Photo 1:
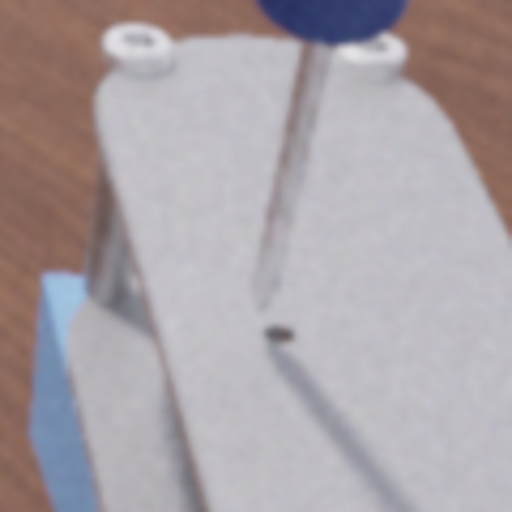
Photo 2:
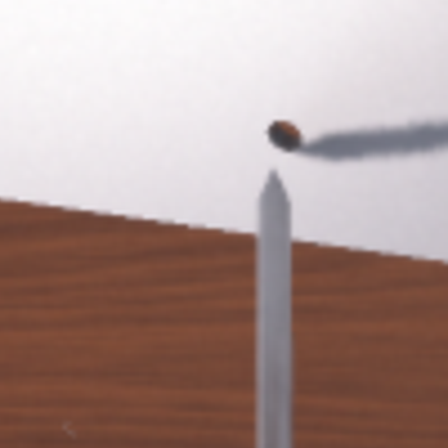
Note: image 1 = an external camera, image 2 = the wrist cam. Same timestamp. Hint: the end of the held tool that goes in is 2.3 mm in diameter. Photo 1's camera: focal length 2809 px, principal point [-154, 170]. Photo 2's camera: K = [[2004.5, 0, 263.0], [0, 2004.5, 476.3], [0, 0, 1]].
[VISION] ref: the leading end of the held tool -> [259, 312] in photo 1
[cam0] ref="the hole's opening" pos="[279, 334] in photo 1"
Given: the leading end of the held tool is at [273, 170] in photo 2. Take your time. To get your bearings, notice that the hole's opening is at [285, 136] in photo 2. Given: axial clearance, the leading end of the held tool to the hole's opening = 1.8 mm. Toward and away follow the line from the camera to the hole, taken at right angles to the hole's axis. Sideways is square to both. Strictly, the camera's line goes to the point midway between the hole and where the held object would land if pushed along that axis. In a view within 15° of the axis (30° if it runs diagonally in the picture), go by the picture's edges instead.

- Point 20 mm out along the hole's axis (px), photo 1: [314, 123]
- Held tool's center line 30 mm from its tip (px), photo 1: [309, 79]
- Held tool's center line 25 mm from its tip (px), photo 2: [275, 425]
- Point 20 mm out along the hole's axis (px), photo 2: [174, 312]
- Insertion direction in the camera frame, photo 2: [0.37, -0.69, 0.62]
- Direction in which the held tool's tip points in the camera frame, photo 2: [0.00, -0.75, 0.66]
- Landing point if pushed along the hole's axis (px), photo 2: [282, 156]
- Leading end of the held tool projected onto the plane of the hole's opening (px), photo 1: [256, 330]

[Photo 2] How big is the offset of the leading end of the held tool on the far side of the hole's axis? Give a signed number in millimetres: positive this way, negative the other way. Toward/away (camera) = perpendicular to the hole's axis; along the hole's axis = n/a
1.8
